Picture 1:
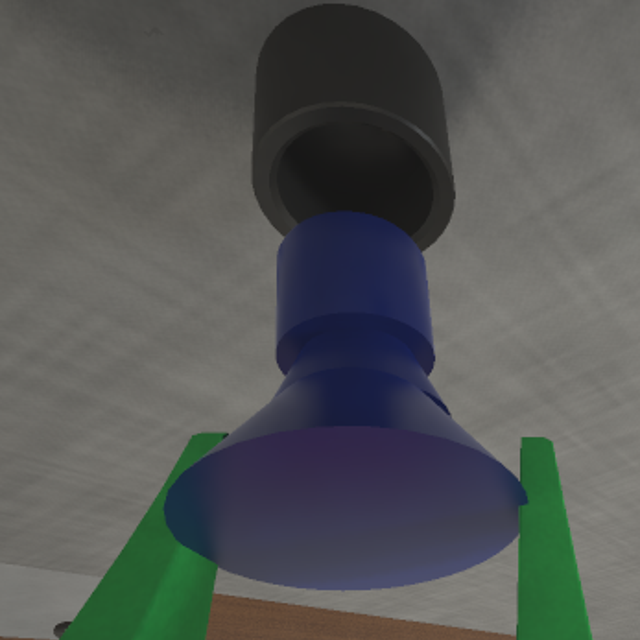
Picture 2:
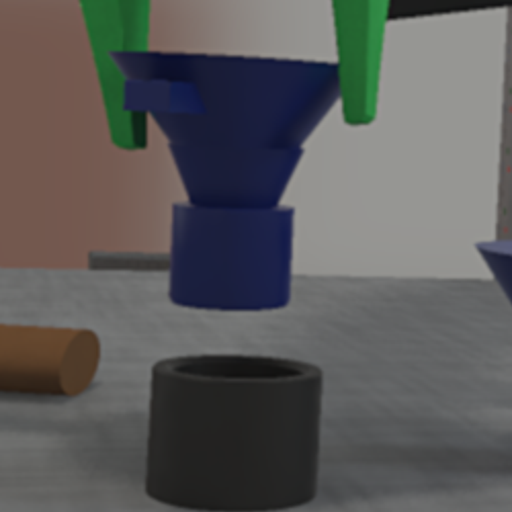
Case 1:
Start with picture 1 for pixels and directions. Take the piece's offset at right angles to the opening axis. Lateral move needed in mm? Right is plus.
1 mm

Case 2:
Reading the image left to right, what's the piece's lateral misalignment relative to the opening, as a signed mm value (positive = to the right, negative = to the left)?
-1 mm

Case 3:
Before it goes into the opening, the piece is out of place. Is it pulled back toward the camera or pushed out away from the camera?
Pushed out
